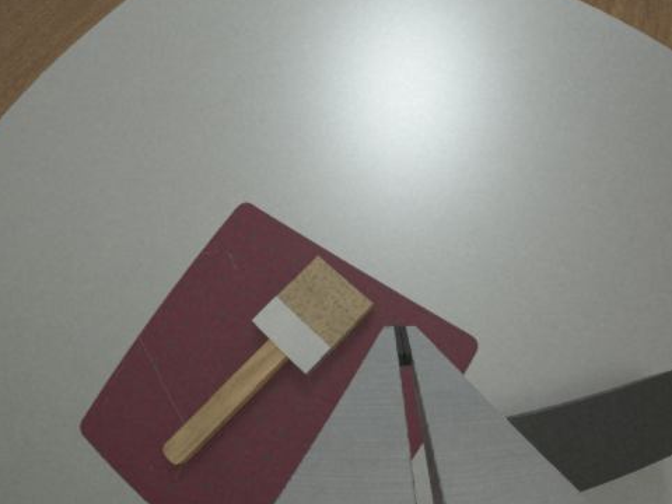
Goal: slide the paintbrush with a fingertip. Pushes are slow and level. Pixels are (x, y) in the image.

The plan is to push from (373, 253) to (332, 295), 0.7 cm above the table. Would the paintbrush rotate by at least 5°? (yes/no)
no
